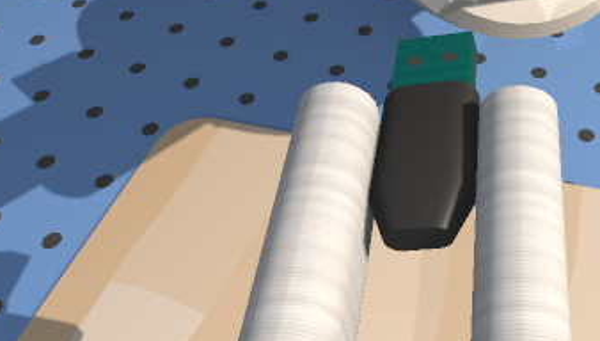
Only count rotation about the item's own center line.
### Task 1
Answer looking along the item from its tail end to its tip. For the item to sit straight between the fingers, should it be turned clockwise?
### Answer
Yes
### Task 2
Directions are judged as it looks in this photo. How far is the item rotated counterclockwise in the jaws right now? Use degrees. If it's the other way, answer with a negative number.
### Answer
10.2
